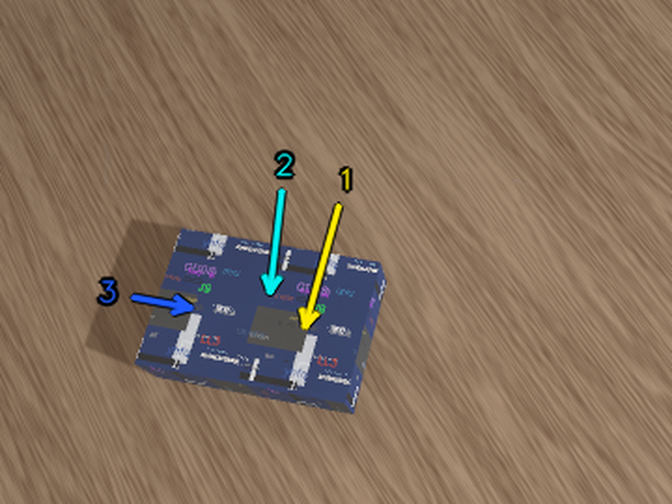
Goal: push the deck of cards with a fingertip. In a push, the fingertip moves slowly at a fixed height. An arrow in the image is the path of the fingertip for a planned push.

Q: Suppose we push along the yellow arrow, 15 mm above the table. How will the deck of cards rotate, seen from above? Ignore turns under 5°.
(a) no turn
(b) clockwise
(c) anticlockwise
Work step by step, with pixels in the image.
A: The push goes from [338, 206] to [305, 326].
In the image, it goes mostly down.
The center of mass is at [266, 320]. Projected to the push's height, it's at [262, 315].
The push's line passes right of the center of mass.
Pushing down, right of the center of mass, turns it clockwise.
Answer: b
